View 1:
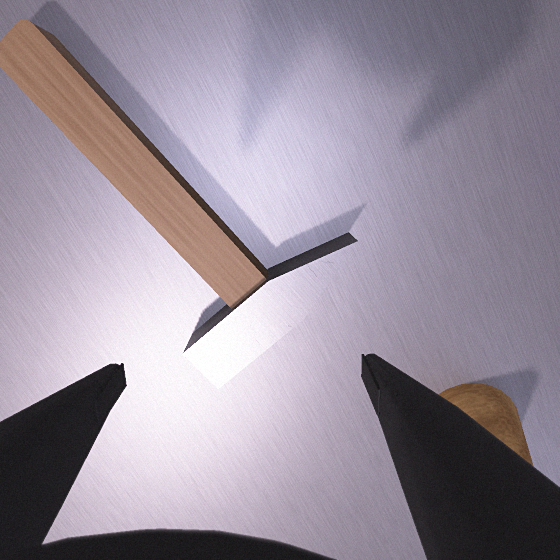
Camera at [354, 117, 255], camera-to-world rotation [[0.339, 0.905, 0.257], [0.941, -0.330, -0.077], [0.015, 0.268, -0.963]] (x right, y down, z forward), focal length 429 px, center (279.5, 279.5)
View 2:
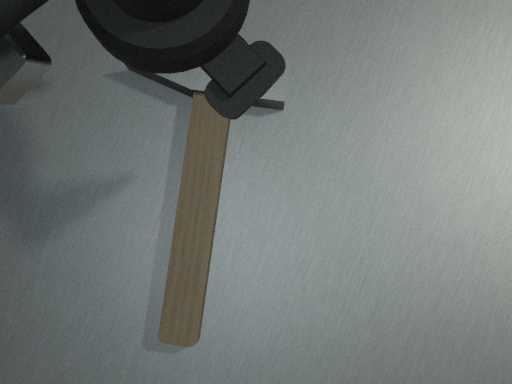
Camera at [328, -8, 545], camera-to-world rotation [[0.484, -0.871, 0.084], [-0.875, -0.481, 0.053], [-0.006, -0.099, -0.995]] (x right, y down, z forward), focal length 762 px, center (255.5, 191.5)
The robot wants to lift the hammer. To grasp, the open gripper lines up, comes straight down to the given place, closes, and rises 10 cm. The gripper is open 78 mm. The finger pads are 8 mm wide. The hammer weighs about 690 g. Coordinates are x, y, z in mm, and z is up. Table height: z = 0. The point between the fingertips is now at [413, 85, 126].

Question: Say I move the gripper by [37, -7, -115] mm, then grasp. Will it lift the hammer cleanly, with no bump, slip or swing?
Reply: No.
